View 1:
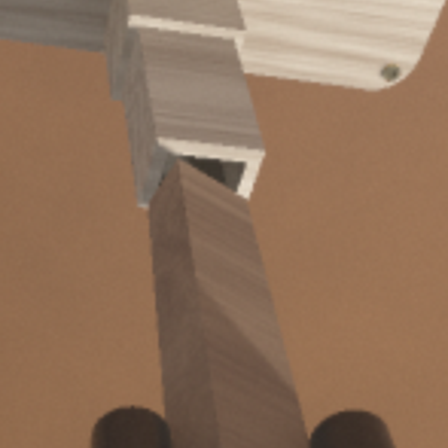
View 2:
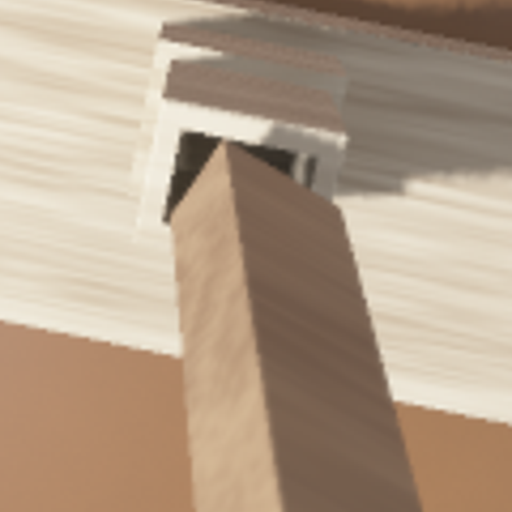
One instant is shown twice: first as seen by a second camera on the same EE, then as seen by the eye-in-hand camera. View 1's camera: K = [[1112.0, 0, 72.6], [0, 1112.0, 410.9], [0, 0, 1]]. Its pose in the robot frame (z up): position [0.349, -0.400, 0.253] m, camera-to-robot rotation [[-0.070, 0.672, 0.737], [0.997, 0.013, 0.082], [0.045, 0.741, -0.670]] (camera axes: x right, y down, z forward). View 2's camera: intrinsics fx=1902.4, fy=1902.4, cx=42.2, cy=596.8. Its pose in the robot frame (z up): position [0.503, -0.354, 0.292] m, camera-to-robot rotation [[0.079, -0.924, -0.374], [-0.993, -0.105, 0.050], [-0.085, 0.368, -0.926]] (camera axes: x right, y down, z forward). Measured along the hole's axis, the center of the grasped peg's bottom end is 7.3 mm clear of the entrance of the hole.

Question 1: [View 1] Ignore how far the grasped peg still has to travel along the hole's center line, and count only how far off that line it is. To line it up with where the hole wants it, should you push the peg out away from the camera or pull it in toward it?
Push out
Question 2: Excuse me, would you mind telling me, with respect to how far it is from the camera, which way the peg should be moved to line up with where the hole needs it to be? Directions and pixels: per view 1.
Farther from the camera
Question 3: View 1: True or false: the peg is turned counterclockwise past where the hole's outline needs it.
False
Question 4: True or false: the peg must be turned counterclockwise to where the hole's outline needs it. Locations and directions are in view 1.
True
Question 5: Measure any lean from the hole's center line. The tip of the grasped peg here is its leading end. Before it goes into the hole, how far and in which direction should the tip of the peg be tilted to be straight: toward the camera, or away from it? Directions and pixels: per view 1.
14° toward the camera
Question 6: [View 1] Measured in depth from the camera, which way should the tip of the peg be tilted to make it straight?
Toward the camera
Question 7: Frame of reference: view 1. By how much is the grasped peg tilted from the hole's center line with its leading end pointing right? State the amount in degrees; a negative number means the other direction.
0
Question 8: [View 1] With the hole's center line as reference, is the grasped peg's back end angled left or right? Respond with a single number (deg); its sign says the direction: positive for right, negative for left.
0
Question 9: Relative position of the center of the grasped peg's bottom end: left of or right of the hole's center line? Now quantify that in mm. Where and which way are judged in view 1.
1 mm left
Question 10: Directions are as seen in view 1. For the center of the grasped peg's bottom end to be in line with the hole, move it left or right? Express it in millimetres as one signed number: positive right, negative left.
1
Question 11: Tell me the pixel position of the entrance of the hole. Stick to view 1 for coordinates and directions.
(200, 180)
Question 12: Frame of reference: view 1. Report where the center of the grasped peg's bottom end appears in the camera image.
(196, 201)
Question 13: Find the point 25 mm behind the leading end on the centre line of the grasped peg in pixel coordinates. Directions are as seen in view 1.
(207, 266)
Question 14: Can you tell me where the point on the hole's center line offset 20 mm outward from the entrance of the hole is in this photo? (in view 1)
(214, 251)
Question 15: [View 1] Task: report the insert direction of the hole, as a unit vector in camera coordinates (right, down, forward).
[-0.05, -0.74, 0.67]
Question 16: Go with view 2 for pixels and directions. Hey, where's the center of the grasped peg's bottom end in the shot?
(255, 212)
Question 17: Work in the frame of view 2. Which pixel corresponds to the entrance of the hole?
(239, 190)
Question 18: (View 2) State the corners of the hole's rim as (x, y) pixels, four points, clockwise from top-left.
(181, 128), (318, 156), (296, 251), (161, 223)
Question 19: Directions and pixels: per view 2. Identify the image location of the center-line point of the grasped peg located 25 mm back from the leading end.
(274, 321)
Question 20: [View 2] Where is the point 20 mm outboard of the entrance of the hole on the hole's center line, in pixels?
(241, 225)
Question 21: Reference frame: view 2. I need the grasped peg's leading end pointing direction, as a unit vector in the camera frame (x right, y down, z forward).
[0.02, -0.57, 0.82]
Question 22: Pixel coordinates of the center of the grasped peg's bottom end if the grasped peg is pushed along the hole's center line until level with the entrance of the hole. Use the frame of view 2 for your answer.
(254, 200)
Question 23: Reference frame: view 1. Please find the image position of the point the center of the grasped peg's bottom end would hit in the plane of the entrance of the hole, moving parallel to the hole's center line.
(191, 176)
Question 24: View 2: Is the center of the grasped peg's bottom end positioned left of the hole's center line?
no
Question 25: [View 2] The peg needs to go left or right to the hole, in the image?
Left
